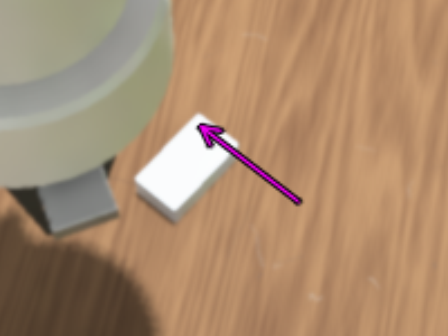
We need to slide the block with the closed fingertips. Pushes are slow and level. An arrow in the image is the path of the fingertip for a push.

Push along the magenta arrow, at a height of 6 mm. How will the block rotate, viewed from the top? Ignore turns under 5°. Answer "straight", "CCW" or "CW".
CCW
